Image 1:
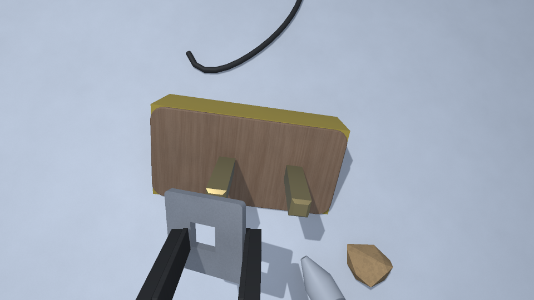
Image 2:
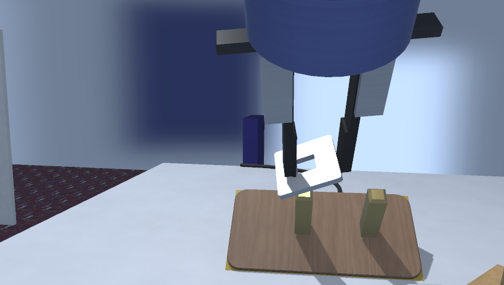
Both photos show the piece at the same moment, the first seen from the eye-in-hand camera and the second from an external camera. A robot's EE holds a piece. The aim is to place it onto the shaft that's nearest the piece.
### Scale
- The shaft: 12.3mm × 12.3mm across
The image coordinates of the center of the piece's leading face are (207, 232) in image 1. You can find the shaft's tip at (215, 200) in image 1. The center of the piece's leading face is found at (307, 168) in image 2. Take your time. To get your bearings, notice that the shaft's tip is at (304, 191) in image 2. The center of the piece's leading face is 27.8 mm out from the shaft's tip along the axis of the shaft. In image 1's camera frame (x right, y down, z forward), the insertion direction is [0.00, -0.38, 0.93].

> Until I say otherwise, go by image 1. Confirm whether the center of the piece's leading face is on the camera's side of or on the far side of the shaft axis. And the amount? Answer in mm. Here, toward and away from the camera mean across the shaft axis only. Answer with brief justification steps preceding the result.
Image 1: leading end at (207, 232), shaft at (215, 200)
Image 2: leading end at (307, 168), shaft at (304, 191)
Let g be the gap along the axis, d the offset away from image 1's camera, and s the offset to the right in image 1
s ≈ 1.5 mm
In image 1 it looks 16.1 mm out along the axis: 0.57 g + 0.82 d - 0.01 s = 16.1
In image 2 it looks 15.6 mm out along the axis: 0.58 g - 0.8 d - 0.13 s = 15.6
Solving: g = 27.7 mm, d = 0.4 mm
Final answer: Far side, 0.4 mm

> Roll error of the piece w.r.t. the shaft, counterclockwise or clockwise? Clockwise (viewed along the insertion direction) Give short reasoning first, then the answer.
Across its leading end, its midline runs from (172, 224) to (246, 241)
Matched to the shaft, that would run from (172, 219) to (245, 246)
So it's rolled about 8° counterclockwise
Final answer: Counterclockwise

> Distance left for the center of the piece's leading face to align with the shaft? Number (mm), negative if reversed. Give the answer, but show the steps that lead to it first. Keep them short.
Leading end at (207, 232), shaft at (215, 200)
Gap along the axis ≈ 27.8 mm
Pushed straight on, it lands at (217, 201)
Its miss has a component of 2.5 px right
Scale that way ≈ 1.71 px/mm
Offset = 2.5 / 1.71 = 1.5 mm
Final answer: +1.5

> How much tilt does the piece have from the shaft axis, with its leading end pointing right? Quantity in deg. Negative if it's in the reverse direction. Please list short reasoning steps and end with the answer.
Leading end at (207, 232)
10 mm back along its center line: (195, 243)
If it were straight, that would be at (202, 247)
The difference has a component of 7.9 px left
At about 2.21 px/mm, that's 7.9 / 2.21 = 3.6 mm
Its tail end leans asin(3.6 / 10) = 21° that way, so its leading end points right
Final answer: +21
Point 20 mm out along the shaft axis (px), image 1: (208, 221)
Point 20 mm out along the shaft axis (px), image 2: (305, 174)
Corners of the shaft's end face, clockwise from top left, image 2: (298, 186), (310, 187), (310, 196), (298, 196)
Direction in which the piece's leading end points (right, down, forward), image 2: [0.40, 0.70, 0.60]
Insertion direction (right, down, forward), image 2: [0.06, 0.67, 0.74]
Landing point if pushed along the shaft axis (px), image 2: (306, 192)
